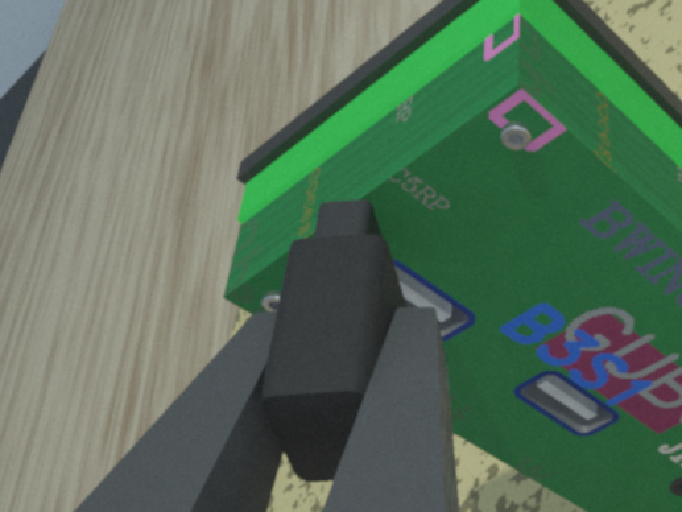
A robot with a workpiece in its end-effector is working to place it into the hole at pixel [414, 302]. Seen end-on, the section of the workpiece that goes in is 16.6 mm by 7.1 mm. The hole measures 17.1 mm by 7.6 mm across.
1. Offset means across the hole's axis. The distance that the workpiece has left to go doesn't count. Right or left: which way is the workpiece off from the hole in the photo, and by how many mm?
Left, 8.8 mm
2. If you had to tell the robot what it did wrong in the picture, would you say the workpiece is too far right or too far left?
I'd say it's too far left.
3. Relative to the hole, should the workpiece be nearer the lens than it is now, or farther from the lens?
Farther
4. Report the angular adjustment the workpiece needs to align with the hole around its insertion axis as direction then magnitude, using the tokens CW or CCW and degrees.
CCW 35.8
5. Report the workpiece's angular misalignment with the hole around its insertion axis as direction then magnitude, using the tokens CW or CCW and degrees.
CW 35.8
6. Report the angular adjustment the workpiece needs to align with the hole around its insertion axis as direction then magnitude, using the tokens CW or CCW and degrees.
CCW 35.8
